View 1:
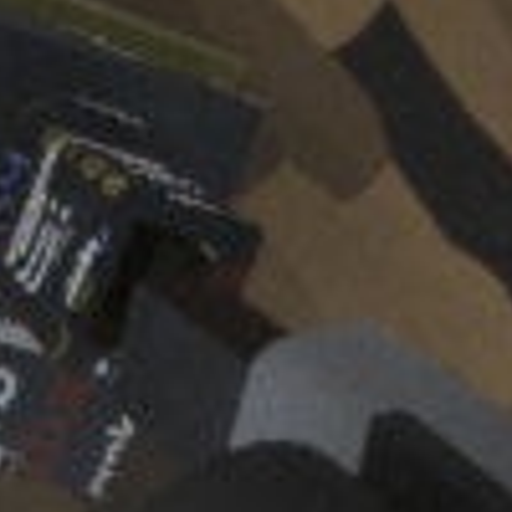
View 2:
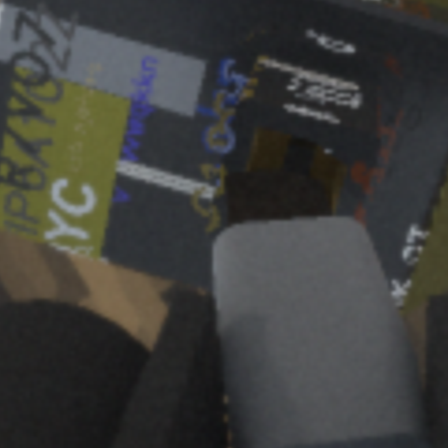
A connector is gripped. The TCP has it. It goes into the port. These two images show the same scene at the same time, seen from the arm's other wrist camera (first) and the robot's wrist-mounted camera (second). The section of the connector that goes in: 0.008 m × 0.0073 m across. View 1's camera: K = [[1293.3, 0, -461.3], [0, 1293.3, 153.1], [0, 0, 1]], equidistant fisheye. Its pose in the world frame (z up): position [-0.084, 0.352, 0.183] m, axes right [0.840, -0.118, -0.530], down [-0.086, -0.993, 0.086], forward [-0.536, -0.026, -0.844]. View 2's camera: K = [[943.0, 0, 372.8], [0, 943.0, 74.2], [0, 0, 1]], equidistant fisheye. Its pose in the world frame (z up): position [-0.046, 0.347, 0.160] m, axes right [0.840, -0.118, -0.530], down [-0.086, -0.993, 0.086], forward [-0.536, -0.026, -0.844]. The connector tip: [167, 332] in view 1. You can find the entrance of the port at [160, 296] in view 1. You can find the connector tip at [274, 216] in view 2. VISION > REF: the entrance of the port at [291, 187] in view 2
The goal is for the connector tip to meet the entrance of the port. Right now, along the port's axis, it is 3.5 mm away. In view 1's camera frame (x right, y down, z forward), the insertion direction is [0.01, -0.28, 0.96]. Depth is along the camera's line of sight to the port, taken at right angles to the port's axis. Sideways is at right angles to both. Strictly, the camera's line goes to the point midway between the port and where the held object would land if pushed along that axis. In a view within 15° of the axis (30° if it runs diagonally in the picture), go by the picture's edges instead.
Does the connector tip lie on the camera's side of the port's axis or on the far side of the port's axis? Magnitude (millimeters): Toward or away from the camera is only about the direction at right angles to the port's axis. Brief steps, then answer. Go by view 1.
View 1: tip at [167, 332], port at [160, 296]
View 2: tip at [274, 216], port at [291, 187]
Let g be the gap along the axis, d the offset away from view 1's camera, and s the offset downward in view 1
s ≈ 1.3 mm
In view 1 it looks 1.8 mm out along the axis: 0.57 g + 0.82 d - 0.01 s = 1.8
In view 2 it looks -0.8 mm across the axis (right is positive): 0.91 d - 0.41 s = -0.8
Solving: g = 3.6 mm, d = -0.3 mm
Answer: camera's side, 0.3 mm

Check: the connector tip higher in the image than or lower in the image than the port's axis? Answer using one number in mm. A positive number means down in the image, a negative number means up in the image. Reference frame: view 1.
1.3

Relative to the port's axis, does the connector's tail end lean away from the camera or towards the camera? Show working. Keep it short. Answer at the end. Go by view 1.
If it were straight, the connector would be seen about 36° from end-on
It's seen about 47° from end-on
Its tail end leans 47 - 36 = 11° away from the camera, so its tip points towards the camera
Answer: away

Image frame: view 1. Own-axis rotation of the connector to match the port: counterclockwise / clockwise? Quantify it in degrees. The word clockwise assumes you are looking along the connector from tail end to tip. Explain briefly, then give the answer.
Across its tip, its midline runs from [154, 391] to [180, 271]
Matched to the port, that would run from [140, 391] to [193, 272]
So it's rolled about 16° counterclockwise
Answer: clockwise, 16°
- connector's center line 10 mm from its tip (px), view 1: [269, 412]
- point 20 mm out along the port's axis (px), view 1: [321, 447]
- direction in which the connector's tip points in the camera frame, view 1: [-0.19, -0.33, 0.93]
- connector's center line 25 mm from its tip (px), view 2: [322, 431]
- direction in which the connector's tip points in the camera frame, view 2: [-0.19, -0.33, 0.93]
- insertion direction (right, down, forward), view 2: [0.01, -0.28, 0.96]
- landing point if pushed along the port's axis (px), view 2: [278, 197]
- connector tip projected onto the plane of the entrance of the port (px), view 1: [144, 310]
